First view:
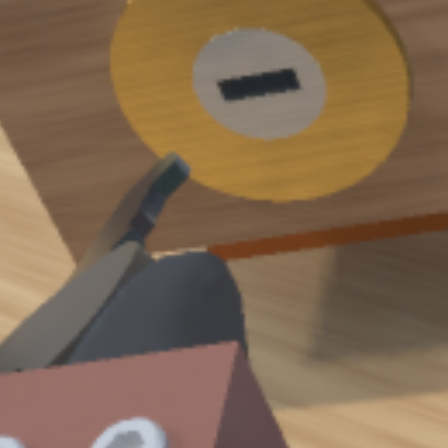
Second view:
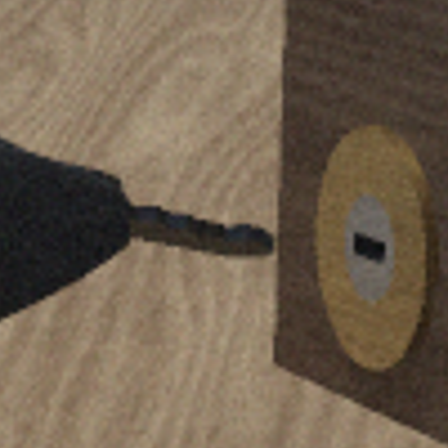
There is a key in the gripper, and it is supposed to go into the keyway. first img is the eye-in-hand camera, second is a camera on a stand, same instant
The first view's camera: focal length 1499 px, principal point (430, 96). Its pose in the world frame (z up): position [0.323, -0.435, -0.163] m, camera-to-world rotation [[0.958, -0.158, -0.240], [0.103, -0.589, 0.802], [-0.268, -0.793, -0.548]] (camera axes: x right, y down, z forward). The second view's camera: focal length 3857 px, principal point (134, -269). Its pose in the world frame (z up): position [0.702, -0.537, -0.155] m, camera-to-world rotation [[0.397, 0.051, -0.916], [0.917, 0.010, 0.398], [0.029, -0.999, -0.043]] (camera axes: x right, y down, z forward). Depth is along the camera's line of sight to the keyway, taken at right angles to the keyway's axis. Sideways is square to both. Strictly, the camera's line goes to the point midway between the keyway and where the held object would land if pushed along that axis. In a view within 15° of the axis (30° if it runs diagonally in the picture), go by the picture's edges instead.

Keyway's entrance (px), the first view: (259, 85)
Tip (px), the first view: (171, 164)
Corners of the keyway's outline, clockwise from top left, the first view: (215, 80), (293, 67), (302, 89), (225, 102)
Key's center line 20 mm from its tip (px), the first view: (104, 267)
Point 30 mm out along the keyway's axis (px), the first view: (190, 291)
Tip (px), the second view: (270, 246)
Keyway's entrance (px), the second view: (369, 248)
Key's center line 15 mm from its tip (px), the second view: (167, 226)
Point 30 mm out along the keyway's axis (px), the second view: (152, 258)
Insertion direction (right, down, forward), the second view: [0.92, 0.01, 0.40]
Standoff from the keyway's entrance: 10.4 mm
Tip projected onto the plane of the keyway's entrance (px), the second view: (343, 243)
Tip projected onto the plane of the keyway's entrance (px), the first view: (195, 100)

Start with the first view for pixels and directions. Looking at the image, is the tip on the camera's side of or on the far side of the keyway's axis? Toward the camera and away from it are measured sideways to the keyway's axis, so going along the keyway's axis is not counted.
Far side

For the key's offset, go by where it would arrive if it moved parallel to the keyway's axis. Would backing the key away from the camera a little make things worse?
Yes

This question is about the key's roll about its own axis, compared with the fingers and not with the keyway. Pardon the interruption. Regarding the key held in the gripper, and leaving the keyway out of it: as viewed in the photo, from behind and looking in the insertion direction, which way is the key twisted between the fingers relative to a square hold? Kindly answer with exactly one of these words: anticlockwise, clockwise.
anticlockwise

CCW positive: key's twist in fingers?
+27°

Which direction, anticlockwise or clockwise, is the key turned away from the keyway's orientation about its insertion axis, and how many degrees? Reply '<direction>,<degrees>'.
anticlockwise,26

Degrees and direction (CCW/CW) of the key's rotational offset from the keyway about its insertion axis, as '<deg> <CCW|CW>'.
26 CCW

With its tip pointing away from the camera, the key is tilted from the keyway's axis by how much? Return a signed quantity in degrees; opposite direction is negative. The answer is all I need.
12

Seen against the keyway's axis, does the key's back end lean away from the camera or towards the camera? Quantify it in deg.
Towards, 12 deg
